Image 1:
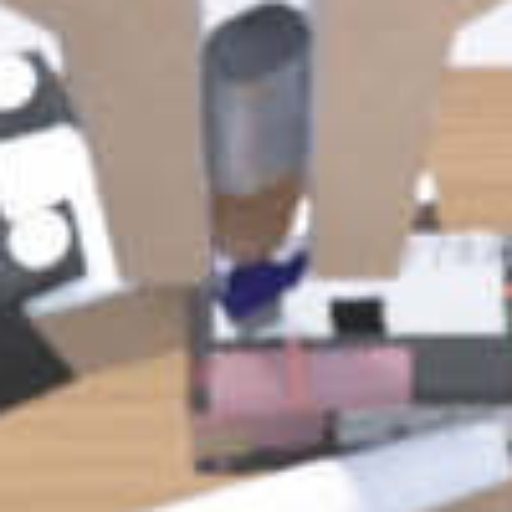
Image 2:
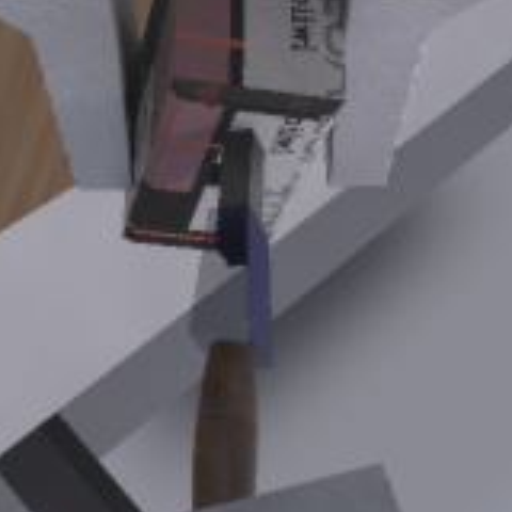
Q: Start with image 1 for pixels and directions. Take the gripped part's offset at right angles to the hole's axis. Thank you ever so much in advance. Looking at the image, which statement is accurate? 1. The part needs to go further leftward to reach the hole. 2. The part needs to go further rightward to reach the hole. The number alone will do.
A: 2
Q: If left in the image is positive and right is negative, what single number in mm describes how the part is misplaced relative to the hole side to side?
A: +8.2 mm
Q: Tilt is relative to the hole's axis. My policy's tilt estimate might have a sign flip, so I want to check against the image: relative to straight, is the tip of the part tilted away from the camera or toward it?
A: The tip is tilted away from the camera.
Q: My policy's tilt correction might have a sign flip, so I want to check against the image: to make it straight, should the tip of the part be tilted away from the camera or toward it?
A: The tip should be tilted toward the camera.
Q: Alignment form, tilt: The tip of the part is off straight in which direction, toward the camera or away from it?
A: The tip is off straight by 2° away from the camera.
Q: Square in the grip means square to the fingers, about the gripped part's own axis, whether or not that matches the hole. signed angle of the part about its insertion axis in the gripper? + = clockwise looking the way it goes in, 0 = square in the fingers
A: -28°
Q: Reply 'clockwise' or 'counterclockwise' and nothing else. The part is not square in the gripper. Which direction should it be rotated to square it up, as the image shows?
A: clockwise
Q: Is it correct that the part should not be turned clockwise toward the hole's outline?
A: No
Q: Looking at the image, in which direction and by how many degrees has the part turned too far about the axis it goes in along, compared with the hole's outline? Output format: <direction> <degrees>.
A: counterclockwise 28
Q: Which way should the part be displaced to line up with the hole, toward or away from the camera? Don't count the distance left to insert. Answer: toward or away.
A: away
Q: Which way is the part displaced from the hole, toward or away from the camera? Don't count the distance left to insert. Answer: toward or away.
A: toward
